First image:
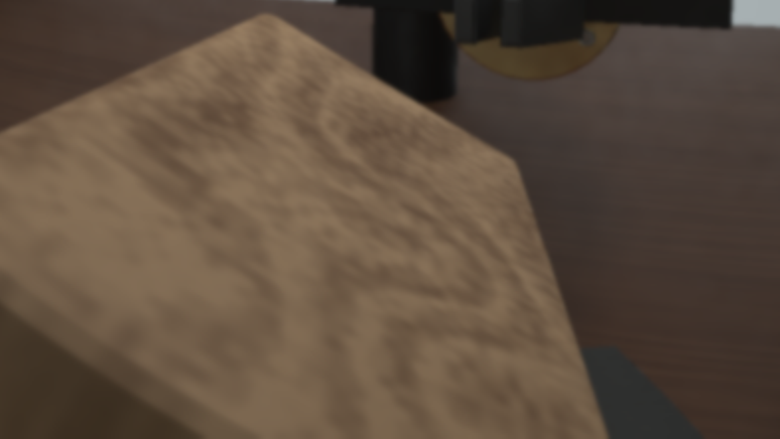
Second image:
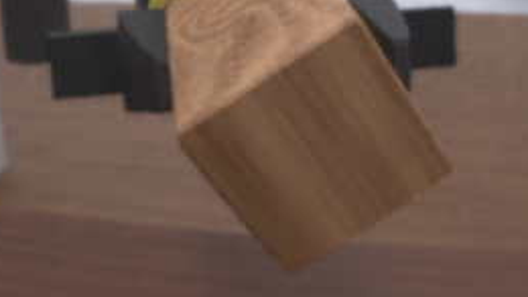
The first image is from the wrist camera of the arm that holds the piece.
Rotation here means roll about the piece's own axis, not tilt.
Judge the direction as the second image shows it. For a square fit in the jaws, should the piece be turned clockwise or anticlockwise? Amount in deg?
31° clockwise
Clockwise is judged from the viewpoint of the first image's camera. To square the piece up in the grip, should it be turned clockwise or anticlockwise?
Anticlockwise
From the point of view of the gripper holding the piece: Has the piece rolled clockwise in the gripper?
Yes
